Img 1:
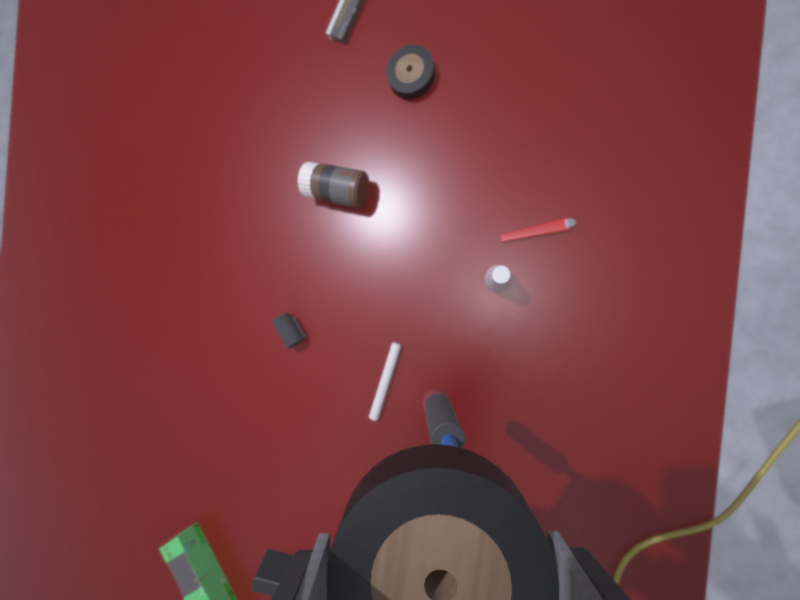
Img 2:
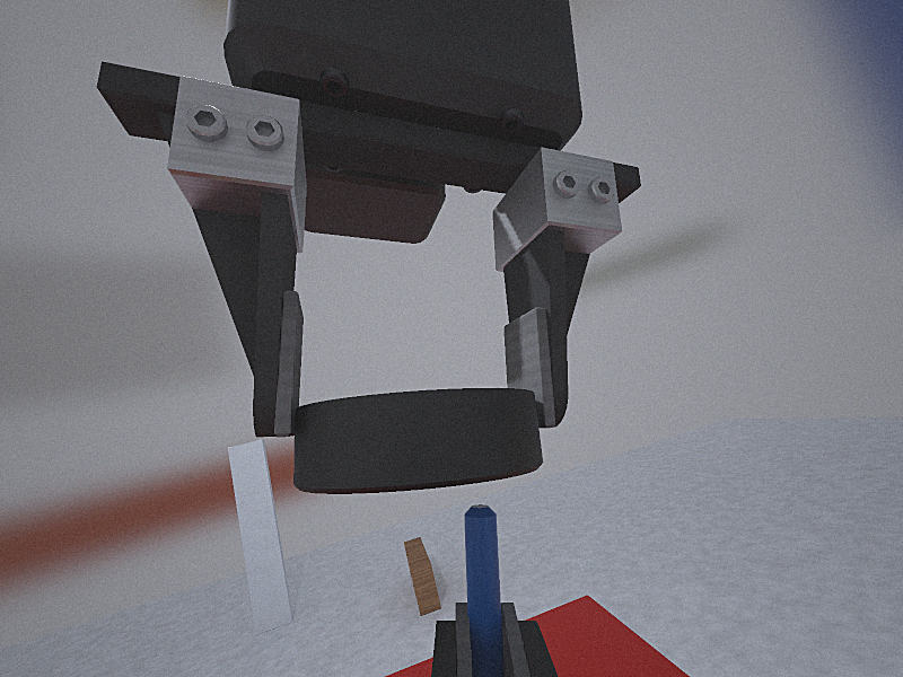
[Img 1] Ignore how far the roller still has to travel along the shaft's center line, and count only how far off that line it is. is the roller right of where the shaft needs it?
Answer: no
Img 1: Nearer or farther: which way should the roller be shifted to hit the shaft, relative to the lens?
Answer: Farther
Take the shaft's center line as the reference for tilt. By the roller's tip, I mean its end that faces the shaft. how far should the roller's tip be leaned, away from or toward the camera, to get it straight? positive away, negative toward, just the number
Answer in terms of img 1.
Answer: -2°
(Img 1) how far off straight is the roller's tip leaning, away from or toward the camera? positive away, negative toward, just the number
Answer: +2°
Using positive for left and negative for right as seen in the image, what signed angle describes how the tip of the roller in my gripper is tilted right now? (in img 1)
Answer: -2°
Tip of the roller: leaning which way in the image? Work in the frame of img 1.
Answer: Right
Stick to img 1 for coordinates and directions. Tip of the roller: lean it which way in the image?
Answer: Left
